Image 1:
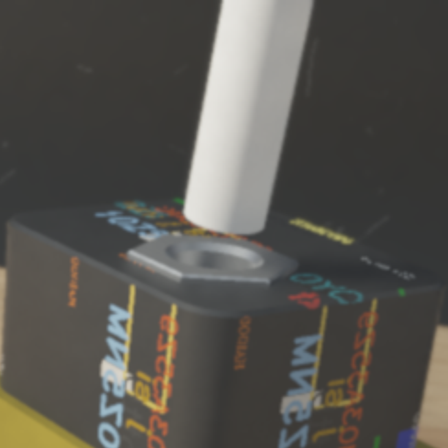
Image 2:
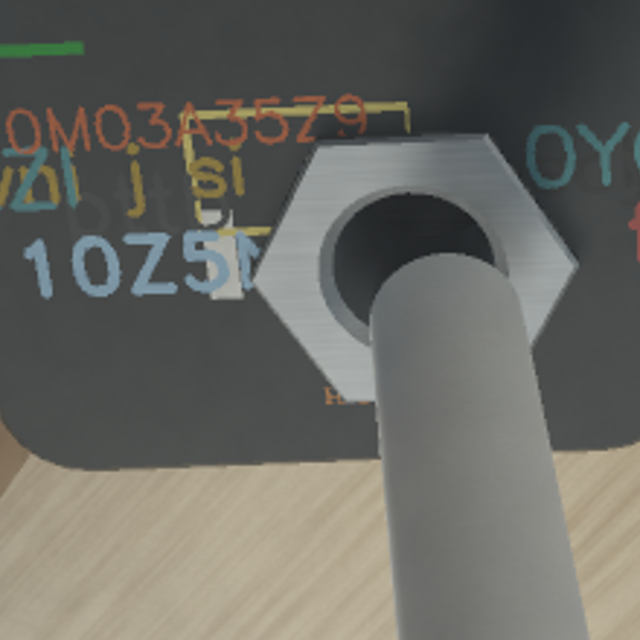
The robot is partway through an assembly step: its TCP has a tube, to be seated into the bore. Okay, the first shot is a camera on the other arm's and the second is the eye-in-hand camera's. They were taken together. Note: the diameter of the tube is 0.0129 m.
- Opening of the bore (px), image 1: (214, 255)
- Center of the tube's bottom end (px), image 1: (224, 218)
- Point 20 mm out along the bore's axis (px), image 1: (228, 132)
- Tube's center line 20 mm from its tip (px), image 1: (249, 94)
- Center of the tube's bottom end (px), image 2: (446, 324)
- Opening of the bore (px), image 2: (413, 273)
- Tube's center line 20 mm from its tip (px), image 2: (463, 437)
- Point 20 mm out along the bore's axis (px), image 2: (396, 381)
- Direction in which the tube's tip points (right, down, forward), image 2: [-0.12, -0.51, 0.85]
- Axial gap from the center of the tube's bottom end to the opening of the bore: 7 mm
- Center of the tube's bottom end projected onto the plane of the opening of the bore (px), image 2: (451, 287)
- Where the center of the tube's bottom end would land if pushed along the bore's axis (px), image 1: (218, 261)

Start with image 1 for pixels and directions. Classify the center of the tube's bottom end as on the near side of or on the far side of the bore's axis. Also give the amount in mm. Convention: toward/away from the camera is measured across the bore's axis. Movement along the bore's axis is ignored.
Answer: Near side, 3 mm

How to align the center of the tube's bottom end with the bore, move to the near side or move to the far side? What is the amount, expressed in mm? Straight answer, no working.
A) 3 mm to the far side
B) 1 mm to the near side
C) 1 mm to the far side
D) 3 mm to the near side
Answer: A

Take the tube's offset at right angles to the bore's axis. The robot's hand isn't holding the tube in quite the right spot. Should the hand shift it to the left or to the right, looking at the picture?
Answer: It should shift it to the left.

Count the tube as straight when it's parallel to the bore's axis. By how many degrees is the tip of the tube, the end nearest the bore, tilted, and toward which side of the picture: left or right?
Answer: 4° to the left

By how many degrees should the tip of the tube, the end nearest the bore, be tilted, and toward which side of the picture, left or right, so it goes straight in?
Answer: 4° to the right

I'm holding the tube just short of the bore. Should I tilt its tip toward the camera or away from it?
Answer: Toward the camera.

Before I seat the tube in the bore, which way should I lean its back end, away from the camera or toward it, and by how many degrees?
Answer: Away from the camera, by 5 degrees.

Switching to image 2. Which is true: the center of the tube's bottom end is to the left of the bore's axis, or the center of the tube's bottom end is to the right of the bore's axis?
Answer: Right

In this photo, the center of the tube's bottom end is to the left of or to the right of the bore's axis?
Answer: Right

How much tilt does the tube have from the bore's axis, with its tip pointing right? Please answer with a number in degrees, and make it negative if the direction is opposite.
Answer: -7

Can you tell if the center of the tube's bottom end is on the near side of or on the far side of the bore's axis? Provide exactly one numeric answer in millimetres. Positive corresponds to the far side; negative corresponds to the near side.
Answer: 1
